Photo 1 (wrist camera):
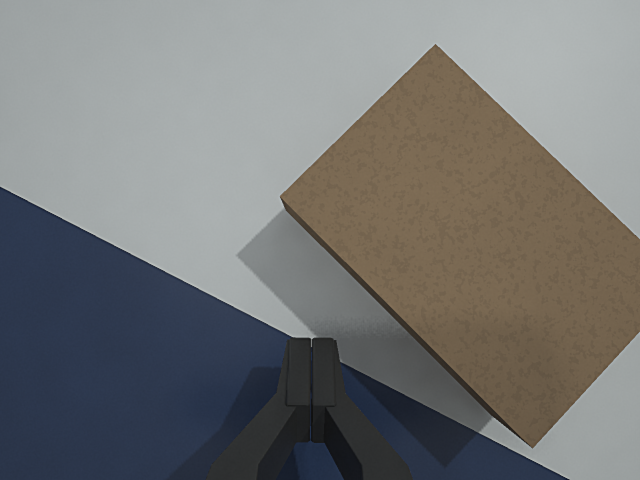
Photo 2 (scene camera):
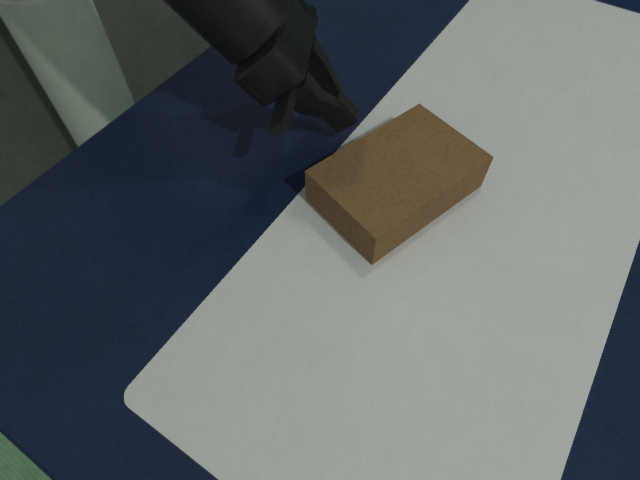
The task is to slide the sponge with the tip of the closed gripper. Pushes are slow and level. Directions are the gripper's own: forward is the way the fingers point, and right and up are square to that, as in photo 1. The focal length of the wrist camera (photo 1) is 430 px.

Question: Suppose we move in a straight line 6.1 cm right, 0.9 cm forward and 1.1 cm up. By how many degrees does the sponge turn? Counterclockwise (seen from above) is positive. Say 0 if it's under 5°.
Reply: 28
